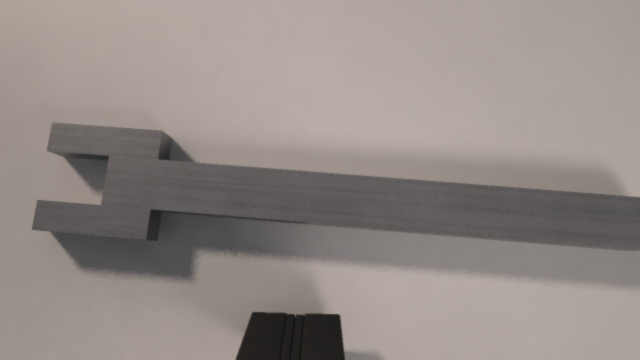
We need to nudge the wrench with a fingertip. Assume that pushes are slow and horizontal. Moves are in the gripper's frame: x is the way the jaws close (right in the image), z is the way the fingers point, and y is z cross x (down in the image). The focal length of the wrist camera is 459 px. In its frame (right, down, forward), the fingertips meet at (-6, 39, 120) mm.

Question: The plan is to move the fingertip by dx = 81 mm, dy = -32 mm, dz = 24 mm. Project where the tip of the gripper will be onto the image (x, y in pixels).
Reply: (602, 185)

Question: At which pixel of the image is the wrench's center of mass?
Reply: (312, 198)

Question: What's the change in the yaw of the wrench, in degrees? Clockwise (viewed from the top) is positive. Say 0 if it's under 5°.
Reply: -11
